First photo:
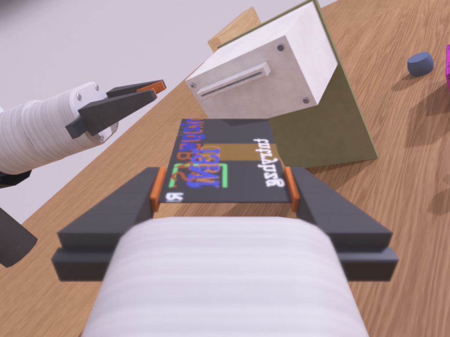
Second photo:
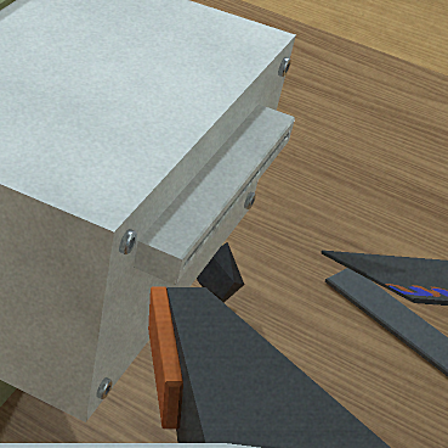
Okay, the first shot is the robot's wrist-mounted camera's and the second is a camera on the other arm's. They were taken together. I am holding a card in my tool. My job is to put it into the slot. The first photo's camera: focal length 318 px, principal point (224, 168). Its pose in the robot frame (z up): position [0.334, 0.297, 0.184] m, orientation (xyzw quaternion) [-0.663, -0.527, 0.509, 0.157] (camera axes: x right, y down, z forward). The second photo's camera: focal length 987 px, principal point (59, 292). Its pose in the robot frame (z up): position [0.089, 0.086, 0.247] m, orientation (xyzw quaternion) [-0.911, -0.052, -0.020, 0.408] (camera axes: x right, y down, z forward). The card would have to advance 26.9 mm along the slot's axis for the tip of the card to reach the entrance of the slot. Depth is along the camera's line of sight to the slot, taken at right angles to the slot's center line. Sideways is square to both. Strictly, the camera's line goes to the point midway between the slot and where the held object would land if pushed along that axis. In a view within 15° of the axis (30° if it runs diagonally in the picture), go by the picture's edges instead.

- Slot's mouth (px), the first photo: (228, 85)
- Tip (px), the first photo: (224, 119)
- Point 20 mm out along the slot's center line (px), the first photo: (215, 100)
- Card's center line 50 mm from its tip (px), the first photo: (224, 158)
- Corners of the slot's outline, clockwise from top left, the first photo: (201, 95), (260, 71), (261, 74), (202, 96)
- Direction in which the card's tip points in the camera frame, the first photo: [0.00, -0.52, 0.85]
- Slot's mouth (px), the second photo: (241, 194)
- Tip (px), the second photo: (360, 273)
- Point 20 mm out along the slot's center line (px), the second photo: (335, 230)
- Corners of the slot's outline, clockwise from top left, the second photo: (287, 133), (286, 139), (185, 266), (187, 260)
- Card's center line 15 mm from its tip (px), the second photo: (432, 278)
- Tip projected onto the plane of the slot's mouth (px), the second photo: (239, 224)
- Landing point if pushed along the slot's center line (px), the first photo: (242, 97)
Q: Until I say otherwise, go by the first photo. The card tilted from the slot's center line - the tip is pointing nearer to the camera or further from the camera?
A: Further
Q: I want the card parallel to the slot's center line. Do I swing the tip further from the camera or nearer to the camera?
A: Nearer
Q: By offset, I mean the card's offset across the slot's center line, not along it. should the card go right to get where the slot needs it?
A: no
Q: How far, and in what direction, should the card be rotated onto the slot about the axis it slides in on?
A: 31 degrees counterclockwise
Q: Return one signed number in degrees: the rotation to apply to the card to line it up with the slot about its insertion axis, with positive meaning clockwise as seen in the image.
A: -31
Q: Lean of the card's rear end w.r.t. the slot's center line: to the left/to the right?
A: Right
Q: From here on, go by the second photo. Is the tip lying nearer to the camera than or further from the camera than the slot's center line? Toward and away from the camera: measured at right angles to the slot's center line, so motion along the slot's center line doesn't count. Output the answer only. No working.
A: Further
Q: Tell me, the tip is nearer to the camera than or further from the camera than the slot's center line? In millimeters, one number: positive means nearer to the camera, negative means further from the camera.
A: -10
